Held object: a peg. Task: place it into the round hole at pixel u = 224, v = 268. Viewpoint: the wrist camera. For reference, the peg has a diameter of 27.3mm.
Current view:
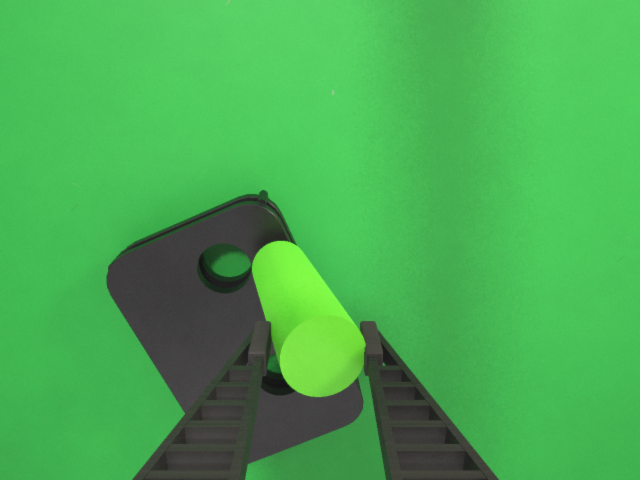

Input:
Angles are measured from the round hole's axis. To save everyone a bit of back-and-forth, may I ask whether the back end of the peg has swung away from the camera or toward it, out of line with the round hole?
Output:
Toward
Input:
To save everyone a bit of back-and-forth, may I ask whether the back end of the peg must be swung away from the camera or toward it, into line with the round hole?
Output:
Away
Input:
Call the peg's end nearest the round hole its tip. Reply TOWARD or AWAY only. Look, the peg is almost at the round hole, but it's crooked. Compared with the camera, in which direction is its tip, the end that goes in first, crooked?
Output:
AWAY
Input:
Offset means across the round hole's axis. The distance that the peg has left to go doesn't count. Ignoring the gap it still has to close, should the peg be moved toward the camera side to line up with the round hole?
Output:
No
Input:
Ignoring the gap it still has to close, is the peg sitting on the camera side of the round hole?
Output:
Yes
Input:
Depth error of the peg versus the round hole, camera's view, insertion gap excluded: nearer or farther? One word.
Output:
nearer
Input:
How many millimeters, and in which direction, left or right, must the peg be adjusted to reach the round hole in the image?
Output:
27.2 mm, left
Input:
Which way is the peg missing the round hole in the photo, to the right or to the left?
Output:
It's missing it to the right.
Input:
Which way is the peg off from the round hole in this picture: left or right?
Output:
right
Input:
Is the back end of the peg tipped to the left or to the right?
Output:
right
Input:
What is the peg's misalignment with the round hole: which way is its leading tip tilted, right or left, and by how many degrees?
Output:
Left, 8 degrees
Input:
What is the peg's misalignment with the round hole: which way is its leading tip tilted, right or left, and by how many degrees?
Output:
Left, 8 degrees
